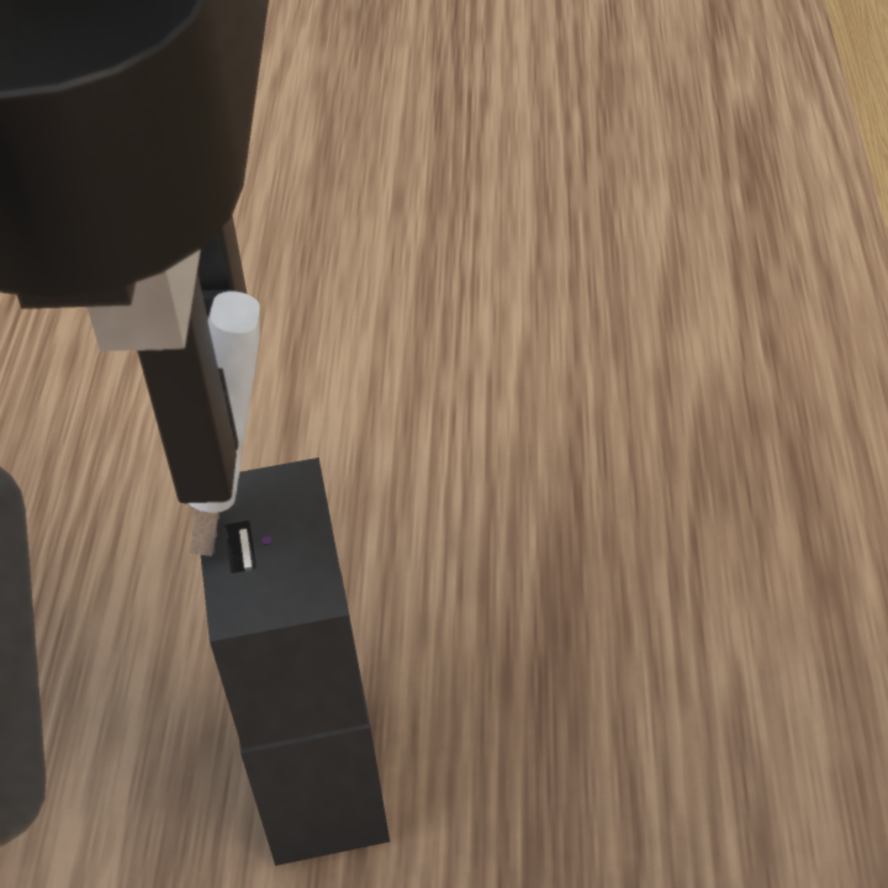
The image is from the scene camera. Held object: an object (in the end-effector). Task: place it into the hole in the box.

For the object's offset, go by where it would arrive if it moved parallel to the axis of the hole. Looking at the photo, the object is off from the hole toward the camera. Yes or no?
No

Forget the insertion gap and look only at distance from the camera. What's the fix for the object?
Move it toward the camera.

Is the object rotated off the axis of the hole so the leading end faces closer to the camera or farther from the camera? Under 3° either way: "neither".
closer

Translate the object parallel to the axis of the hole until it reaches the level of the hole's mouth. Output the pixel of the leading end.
(207, 544)

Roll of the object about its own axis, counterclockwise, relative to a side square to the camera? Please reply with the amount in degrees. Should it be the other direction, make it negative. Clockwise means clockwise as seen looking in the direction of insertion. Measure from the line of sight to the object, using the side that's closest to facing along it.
-1

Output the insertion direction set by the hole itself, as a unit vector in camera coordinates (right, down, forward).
[0.05, 0.67, 0.74]

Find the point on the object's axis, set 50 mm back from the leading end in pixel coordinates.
(234, 320)

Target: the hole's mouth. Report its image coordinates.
(240, 546)

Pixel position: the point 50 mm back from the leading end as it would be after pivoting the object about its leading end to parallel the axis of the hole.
(152, 350)

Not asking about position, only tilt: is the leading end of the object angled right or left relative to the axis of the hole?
left

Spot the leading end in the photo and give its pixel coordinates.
(204, 535)

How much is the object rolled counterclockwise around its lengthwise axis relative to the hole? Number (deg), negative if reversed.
-11

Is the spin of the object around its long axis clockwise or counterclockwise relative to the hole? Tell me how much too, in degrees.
clockwise, 11°

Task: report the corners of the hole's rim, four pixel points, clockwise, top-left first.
(224, 524), (249, 520), (256, 569), (230, 573)
